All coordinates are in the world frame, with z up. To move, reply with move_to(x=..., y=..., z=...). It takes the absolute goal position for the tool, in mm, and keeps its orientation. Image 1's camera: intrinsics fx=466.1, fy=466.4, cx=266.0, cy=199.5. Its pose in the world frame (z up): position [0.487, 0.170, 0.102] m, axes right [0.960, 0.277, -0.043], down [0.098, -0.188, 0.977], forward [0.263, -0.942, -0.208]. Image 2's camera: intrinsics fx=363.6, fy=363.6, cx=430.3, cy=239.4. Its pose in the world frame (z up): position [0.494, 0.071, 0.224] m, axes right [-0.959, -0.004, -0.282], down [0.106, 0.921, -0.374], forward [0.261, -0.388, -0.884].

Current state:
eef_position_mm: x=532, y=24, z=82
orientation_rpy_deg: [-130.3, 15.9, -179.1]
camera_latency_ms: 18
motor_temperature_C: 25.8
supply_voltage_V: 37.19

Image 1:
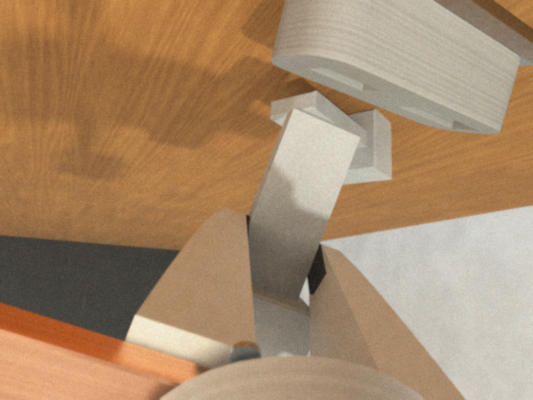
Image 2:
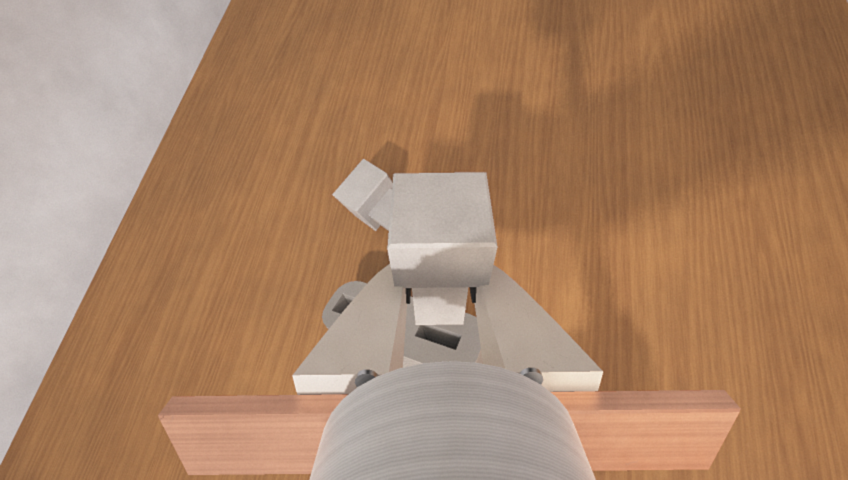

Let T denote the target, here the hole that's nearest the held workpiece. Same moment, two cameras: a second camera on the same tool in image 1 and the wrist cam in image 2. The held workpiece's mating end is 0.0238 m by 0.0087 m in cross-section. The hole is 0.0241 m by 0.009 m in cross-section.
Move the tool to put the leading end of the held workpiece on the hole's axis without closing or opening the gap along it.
move_to(x=534, y=27, z=83)
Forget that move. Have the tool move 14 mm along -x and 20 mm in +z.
move_to(x=518, y=24, z=102)
